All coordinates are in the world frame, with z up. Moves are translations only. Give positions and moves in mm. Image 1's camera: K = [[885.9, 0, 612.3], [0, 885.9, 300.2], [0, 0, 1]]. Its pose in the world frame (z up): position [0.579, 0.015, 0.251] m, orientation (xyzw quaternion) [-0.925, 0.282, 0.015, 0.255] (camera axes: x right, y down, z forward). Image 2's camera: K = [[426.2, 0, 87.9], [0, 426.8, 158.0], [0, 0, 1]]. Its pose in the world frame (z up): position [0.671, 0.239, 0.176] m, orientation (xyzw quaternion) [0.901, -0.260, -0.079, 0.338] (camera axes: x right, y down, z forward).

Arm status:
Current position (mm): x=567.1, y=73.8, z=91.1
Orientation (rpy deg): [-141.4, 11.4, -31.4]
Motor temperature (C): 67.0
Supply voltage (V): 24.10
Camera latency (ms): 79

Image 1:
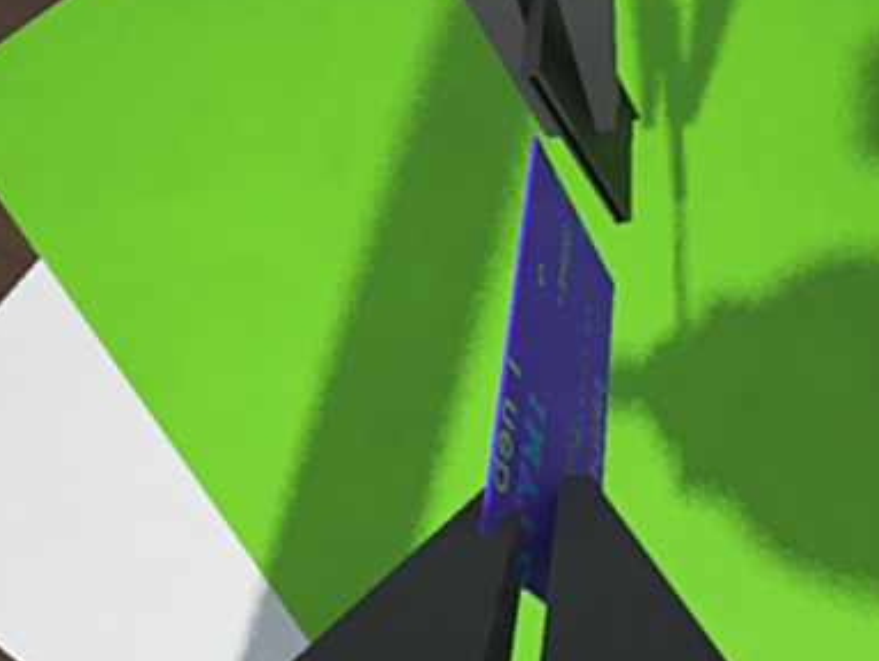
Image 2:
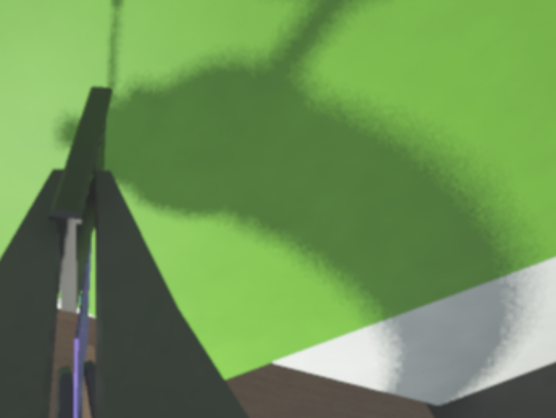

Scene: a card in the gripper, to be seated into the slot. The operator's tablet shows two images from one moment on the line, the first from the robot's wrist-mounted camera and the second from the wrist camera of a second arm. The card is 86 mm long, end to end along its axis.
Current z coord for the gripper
91.1
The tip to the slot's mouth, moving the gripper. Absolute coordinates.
x=576.6, y=88.8, z=90.1
